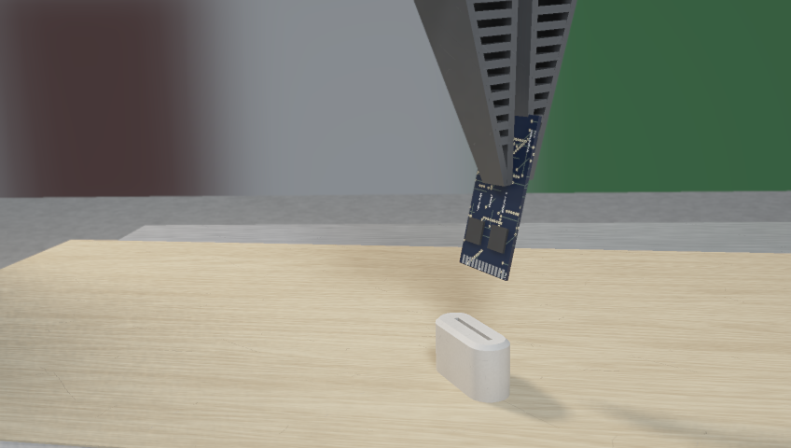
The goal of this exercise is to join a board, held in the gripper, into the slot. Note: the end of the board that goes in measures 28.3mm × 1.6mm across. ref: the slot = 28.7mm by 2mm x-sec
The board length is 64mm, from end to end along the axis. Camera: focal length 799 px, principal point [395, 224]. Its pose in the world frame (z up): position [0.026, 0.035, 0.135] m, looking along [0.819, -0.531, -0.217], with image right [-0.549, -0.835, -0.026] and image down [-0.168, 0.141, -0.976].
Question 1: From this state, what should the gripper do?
Swing the board's upper end 11° left and 6° to the near side, pivoting on its tip. Twist it 11° clockwise, as seen from its upper end. Move the board 4.2 mm left and 4.2 mm to the near side. Then push it straight in.
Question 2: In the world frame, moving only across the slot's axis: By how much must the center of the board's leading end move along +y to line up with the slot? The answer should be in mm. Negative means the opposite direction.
5.9
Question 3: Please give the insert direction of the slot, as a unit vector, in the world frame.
[0.00, 0.00, -1.00]
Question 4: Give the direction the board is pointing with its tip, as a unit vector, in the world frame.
[0.04, 0.22, -0.97]
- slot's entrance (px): [472, 328]
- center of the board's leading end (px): [482, 271]
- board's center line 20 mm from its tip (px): [492, 222]
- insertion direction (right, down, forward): [0.03, 0.98, 0.22]
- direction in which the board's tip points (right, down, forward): [-0.18, 0.97, 0.13]
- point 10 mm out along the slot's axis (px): [472, 304]
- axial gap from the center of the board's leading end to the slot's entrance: 22.6 mm
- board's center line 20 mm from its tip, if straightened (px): [482, 222]
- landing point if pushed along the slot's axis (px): [482, 324]
